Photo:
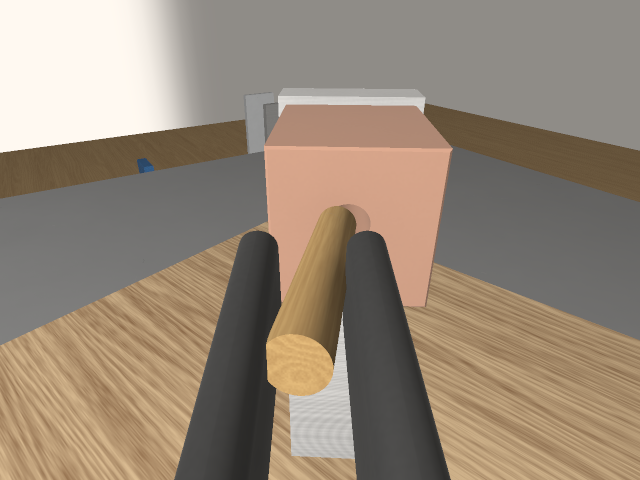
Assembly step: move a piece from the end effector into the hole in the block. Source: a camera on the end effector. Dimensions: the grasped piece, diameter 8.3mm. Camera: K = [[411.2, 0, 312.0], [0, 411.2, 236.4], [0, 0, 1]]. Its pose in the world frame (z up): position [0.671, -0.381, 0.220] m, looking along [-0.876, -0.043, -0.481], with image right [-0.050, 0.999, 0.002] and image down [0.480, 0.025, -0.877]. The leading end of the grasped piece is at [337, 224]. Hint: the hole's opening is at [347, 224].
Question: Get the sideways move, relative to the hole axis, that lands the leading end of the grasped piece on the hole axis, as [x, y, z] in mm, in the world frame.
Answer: [0.0, 2.5, -1.6]
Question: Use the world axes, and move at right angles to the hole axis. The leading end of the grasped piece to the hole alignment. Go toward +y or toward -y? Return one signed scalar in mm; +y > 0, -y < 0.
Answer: 2
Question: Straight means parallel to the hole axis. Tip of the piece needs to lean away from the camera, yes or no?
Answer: No
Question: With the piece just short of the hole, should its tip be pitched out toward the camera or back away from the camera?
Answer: Out toward the camera
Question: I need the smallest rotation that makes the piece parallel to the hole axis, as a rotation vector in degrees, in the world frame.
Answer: [0, 7, 6]
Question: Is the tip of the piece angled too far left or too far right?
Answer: Too far right
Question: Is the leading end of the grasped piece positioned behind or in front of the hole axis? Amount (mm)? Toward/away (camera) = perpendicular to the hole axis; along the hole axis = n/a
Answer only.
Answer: 2 mm in front
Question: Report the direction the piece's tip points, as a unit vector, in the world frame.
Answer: [-0.99, 0.10, -0.13]
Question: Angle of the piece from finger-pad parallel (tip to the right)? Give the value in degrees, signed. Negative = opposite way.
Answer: 8.7
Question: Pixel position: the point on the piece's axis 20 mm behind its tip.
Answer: [325, 262]
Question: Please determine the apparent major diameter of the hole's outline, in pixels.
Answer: 45
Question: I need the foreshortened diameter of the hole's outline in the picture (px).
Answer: 40
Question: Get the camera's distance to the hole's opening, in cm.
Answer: 9.3 cm
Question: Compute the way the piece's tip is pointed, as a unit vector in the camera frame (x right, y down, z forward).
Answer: [0.15, -0.36, 0.92]
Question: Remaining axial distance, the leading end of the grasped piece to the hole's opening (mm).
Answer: 3 mm
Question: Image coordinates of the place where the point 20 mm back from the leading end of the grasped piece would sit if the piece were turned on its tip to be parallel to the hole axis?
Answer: [337, 276]
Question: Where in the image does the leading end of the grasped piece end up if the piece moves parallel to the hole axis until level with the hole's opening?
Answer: [337, 218]
